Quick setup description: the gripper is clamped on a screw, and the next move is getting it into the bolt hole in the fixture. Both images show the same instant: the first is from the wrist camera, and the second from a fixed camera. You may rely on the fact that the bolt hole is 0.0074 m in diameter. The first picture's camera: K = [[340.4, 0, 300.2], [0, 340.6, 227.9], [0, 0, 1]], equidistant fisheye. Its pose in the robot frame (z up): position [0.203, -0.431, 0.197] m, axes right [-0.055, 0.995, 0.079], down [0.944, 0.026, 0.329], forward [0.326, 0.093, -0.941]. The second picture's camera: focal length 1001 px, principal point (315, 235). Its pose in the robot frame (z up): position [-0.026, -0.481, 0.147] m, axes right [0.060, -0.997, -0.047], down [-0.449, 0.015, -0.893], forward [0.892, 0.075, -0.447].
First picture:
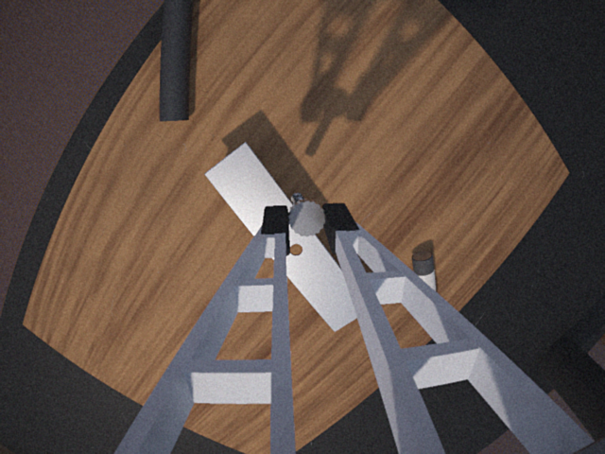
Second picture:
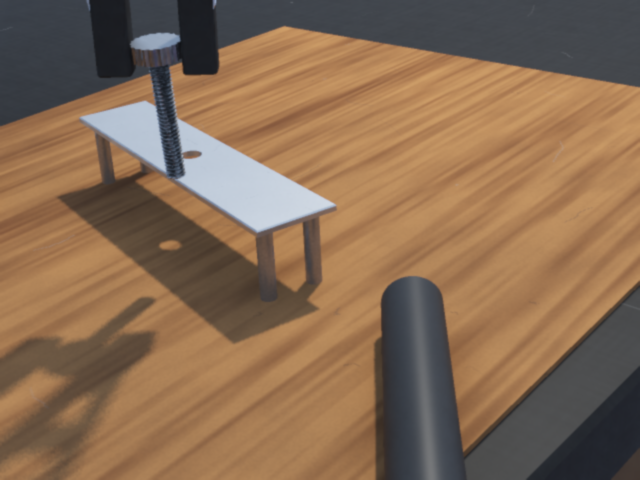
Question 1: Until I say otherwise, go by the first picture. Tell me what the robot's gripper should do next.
Tilt the screw's back end 3° further from the camera, pivoting on its tip. Move the screw 0.006 m to the left and 0.030 m further from the camera. Then slide it straight in.
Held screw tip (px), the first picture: (297, 198)
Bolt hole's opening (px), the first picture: (296, 249)
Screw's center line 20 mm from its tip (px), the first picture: (301, 207)
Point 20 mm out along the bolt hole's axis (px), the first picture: (298, 265)
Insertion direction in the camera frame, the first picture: [-0.08, -0.33, 0.94]
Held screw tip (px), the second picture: (176, 175)
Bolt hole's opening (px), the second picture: (190, 154)
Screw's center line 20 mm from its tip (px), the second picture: (166, 112)
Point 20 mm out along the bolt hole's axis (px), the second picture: (184, 96)
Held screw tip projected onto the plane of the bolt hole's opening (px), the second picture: (178, 192)
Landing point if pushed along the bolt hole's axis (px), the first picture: (296, 195)
